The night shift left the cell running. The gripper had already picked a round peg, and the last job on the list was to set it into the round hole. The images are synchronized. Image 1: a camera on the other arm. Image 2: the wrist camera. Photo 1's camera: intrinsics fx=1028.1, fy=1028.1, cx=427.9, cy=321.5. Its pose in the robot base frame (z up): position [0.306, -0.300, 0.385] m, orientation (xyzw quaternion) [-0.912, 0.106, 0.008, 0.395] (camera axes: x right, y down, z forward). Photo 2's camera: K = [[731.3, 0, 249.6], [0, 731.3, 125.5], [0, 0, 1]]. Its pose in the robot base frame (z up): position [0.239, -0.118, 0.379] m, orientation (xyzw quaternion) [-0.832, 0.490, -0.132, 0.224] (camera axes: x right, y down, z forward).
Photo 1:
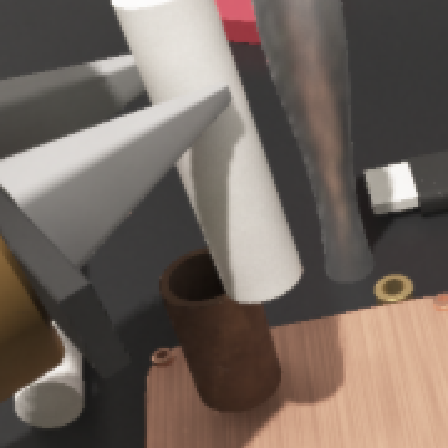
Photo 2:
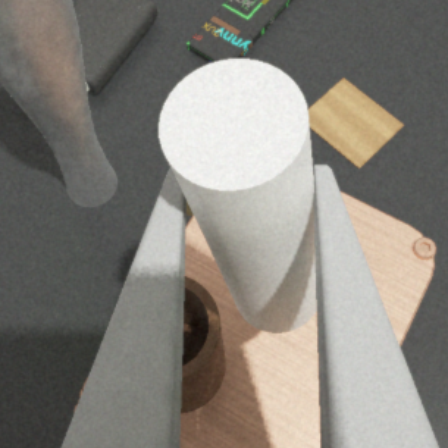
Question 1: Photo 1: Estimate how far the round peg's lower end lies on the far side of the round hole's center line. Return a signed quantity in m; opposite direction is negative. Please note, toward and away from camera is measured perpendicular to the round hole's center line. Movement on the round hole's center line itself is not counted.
-0.0220
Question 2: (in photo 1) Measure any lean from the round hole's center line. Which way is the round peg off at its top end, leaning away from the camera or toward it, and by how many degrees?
Away from the camera, 6°
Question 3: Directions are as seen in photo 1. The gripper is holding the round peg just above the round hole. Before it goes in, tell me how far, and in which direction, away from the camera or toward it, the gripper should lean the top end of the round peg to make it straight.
6 degrees, toward the camera
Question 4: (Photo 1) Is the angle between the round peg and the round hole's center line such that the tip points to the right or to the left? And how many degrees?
Right, 3°
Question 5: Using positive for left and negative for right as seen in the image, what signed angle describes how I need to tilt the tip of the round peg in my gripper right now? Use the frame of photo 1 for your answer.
3°
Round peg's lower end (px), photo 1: [263, 277]
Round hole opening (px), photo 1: [205, 275]
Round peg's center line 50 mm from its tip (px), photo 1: [198, 98]
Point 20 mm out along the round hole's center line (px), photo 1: [185, 217]
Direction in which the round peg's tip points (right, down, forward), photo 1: [0.18, 0.76, 0.62]
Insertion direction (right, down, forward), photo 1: [0.10, 0.72, 0.69]
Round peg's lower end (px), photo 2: [277, 288]
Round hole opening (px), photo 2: [165, 326]
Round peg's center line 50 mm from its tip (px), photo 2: [253, 198]
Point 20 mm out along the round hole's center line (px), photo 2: [156, 300]
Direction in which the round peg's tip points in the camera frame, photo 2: [0.11, 0.48, 0.87]
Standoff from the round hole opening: 0.0116 m
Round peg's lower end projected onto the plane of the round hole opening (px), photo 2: [276, 303]
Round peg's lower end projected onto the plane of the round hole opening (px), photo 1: [273, 311]
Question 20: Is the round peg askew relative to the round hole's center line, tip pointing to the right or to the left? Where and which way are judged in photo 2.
Right
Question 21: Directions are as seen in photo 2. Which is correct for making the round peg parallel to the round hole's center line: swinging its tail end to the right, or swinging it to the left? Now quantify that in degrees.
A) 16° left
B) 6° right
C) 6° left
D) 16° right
B
